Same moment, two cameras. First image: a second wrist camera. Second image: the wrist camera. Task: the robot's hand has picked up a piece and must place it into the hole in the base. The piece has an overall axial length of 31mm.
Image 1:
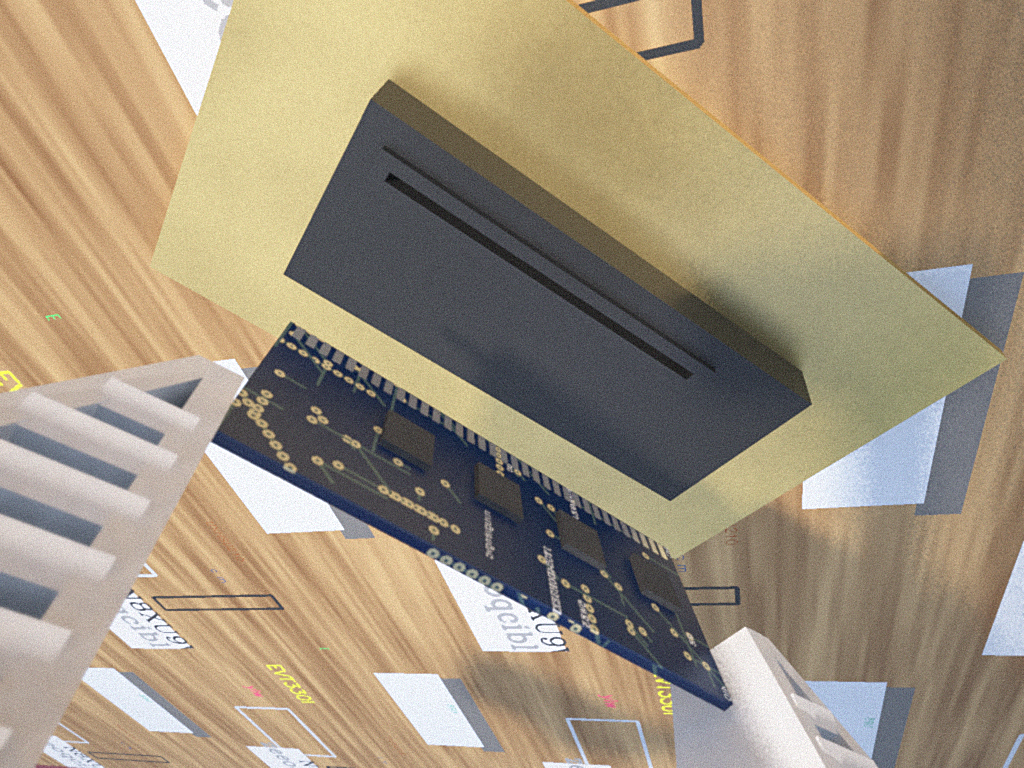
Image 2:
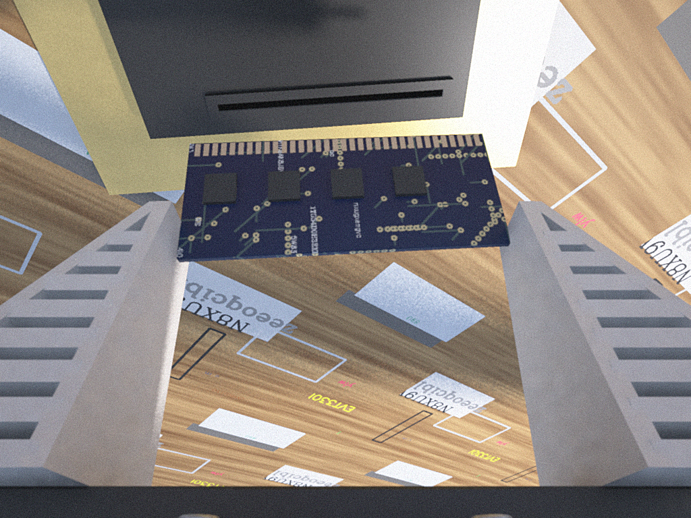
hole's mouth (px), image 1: (550, 285)
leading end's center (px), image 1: (495, 449)
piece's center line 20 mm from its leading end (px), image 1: (501, 531)
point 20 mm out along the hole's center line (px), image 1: (538, 350)
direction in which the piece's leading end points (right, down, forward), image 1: [-0.06, -0.42, 0.90]
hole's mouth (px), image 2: (330, 100)
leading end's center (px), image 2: (338, 140)
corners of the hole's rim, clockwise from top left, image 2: (220, 104), (439, 90), (439, 96), (221, 111)
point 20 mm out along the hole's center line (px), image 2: (334, 131)
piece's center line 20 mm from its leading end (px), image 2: (343, 210)
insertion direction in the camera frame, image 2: [-0.07, -0.69, 0.72]
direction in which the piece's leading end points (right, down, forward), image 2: [-0.07, -0.89, 0.45]
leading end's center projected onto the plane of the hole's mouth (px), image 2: (331, 77)
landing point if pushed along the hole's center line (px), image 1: (526, 308)

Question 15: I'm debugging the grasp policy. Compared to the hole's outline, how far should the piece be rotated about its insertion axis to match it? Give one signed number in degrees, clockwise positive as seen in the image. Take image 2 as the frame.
-2.2°

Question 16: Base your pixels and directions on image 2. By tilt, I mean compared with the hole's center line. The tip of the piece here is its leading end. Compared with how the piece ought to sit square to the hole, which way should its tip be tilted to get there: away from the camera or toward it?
Away from the camera

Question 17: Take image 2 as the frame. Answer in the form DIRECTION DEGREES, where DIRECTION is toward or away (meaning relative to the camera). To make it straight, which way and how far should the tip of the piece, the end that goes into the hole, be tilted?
away 19.5

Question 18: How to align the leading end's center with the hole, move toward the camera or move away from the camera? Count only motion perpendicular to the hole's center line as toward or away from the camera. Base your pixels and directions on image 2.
away

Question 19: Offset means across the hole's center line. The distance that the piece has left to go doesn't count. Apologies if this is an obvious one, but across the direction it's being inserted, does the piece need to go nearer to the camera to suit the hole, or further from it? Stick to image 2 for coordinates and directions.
further
